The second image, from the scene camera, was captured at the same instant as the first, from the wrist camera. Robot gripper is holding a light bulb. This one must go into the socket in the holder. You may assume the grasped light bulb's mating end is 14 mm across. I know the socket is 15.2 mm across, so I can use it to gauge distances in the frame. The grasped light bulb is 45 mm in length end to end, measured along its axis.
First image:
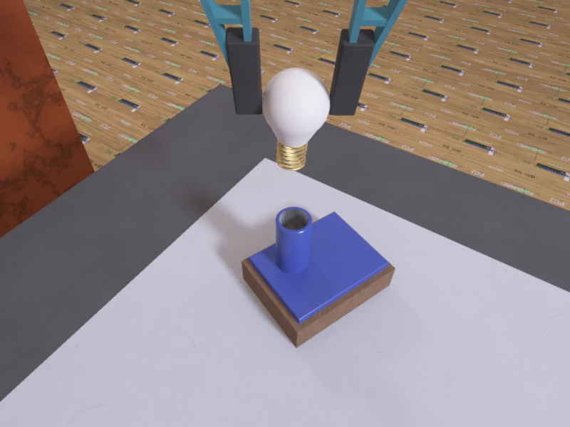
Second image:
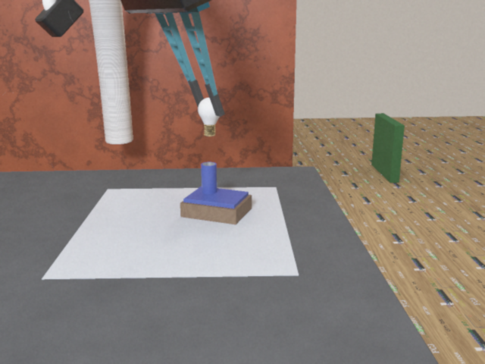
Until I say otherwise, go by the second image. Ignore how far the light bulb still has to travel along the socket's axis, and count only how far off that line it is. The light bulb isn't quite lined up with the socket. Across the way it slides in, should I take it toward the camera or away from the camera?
toward

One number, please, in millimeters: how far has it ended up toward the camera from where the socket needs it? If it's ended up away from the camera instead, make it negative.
-4 mm

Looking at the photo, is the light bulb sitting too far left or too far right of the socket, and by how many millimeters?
Too far right, 2 mm

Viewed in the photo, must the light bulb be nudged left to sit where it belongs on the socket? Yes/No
Yes

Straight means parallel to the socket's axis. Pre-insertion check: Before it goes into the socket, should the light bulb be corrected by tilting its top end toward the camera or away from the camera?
Its top end should be tilted 1.9° away from the camera.

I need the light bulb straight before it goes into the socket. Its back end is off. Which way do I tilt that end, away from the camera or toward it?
Away from the camera.

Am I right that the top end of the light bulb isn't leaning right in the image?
No
